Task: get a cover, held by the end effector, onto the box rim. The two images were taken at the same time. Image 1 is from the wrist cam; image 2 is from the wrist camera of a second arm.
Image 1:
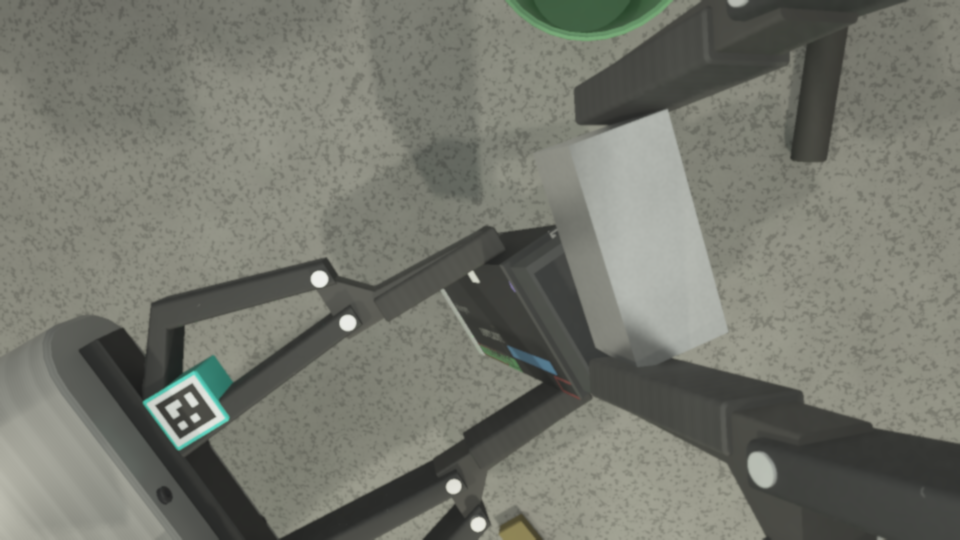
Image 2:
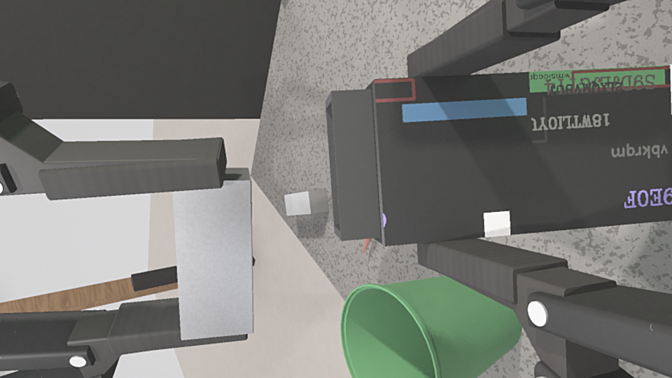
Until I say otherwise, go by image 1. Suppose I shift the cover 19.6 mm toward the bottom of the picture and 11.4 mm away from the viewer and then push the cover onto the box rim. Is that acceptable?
Not yet. Tilt the cover's tail end 6 deg toward the top of the picture and 3 deg away from the viewer, pivoting on its leading end. Twist it 11 deg anticlockwise, as seen from its tail end. Then make that move, and slide it straight on.

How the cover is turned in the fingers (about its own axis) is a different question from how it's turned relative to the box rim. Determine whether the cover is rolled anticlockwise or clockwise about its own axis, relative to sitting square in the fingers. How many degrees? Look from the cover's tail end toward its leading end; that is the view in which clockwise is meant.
anticlockwise, 18 deg
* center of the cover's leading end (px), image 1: (606,236)
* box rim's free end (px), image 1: (590,316)
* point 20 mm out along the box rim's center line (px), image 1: (630,323)
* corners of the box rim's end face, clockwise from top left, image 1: (525,267), (576,232), (650,362), (603,398)
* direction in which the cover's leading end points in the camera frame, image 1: [-0.23, -0.13, 0.97]
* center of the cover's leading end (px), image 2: (251,247)
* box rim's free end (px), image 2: (332,167)
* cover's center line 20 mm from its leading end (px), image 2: (182,250)
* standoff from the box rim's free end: 26.4 mm
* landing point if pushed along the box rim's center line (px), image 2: (337,239)
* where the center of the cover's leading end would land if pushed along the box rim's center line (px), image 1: (555,240)

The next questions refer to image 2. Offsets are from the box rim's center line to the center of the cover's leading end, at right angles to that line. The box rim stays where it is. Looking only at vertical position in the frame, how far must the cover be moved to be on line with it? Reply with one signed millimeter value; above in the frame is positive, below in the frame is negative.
+22.4 mm

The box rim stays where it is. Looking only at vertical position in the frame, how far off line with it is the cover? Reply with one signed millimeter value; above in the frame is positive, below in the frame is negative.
-22.4 mm
